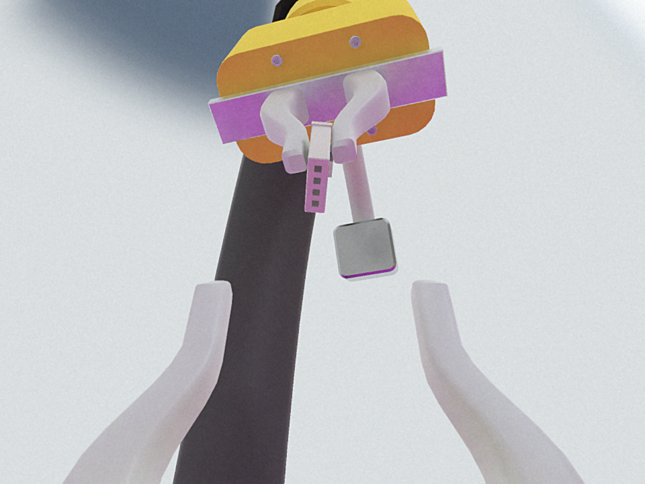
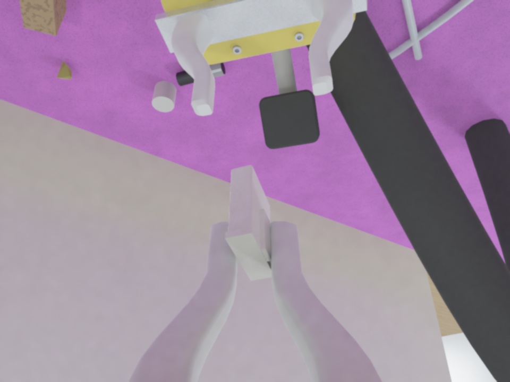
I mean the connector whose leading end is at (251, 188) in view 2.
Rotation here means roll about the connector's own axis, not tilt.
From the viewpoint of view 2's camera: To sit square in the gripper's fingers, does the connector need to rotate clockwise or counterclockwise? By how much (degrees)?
Clockwise, 18°
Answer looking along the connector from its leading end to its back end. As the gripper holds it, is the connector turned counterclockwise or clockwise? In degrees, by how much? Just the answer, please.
Clockwise, 18°
